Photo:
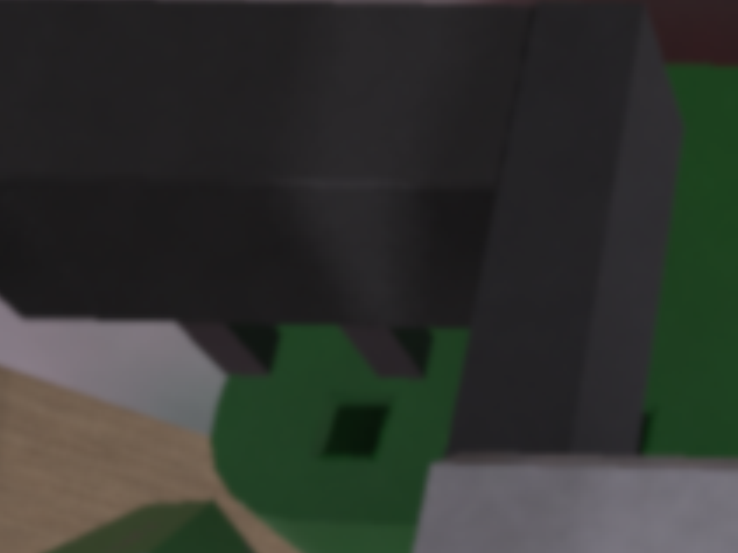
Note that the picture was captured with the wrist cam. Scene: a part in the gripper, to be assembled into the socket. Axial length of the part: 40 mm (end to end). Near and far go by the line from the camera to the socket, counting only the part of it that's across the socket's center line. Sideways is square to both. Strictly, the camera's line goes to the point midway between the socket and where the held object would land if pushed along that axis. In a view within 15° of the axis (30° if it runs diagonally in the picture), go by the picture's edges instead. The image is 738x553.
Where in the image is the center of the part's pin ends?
(406, 357)
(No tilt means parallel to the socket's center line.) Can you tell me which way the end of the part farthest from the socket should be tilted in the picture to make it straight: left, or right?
Left
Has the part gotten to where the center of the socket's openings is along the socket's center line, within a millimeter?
No
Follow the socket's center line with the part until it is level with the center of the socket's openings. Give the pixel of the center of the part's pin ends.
(488, 451)
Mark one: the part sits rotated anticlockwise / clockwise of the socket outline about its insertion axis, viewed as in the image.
anticlockwise
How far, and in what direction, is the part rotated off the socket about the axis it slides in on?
3.0 degrees counterclockwise
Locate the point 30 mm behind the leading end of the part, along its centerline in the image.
(267, 165)
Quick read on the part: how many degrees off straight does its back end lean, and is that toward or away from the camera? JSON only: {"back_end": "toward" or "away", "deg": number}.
{"back_end": "toward", "deg": 5.7}
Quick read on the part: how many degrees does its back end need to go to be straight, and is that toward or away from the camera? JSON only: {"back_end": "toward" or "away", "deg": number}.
{"back_end": "away", "deg": 5.7}
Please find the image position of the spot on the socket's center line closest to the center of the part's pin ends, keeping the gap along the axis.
(401, 334)
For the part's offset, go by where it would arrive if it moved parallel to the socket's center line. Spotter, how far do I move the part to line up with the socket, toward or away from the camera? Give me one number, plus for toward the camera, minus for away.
-2.0 mm
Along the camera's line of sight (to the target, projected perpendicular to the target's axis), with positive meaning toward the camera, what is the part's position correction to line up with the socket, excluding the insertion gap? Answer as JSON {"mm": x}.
{"mm": -2.0}
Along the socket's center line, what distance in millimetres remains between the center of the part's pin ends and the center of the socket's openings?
18.3 mm
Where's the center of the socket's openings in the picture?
(483, 430)
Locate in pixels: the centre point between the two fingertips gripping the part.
(278, 57)
